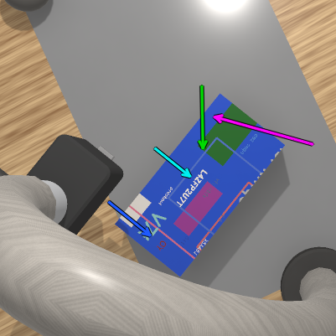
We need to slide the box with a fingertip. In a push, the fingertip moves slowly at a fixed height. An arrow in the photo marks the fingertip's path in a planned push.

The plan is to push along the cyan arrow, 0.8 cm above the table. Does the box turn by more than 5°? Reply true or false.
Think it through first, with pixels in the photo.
The push goes from [155, 148] to [189, 176].
In the photo, it goes mostly right.
The center of mass is at [202, 184].
The push's line passes through the center of mass.
Pushing right, through the center of mass, slides it with almost no turn.
Answer: false
